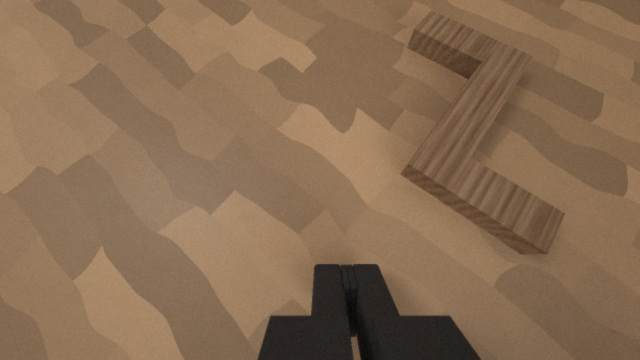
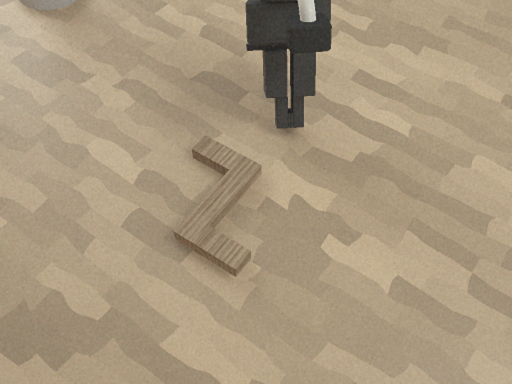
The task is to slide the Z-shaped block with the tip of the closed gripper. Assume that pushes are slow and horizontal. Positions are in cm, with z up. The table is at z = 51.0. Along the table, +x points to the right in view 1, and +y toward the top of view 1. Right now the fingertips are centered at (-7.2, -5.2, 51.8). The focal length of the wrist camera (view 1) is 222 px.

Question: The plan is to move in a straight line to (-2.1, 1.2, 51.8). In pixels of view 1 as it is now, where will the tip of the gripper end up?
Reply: (434, 157)

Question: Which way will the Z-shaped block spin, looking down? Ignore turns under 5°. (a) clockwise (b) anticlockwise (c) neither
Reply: c

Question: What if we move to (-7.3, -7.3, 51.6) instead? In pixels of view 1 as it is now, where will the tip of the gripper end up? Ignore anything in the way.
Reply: (346, 338)
